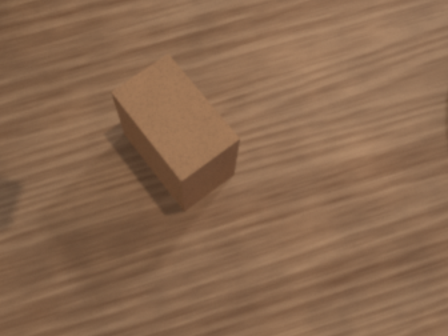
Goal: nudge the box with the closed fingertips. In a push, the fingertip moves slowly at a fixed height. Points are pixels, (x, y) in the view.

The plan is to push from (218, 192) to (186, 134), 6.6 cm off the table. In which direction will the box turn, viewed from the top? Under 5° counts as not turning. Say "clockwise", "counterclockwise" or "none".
none
